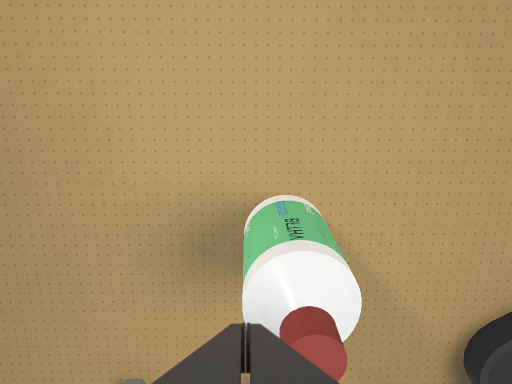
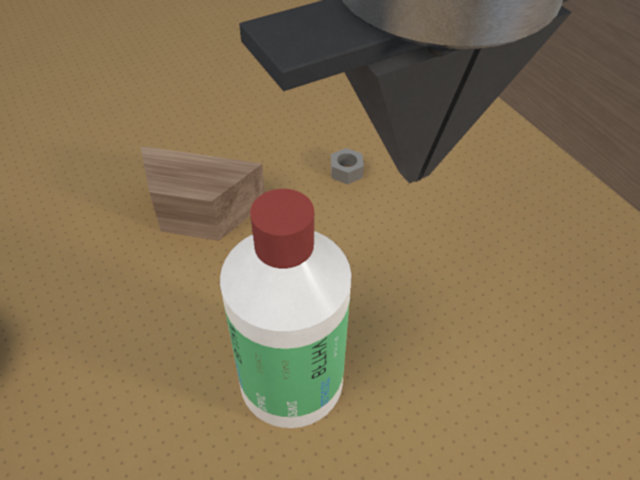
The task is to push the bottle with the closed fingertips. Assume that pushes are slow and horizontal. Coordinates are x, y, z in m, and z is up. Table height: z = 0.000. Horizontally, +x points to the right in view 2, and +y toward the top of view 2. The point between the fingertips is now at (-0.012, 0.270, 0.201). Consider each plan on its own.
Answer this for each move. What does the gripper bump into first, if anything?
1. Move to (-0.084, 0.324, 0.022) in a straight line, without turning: The bottle
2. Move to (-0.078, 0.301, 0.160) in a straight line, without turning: Nothing
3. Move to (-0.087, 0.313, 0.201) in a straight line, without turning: Nothing
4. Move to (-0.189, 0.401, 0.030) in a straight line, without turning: The bottle
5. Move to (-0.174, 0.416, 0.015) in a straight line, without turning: The bottle
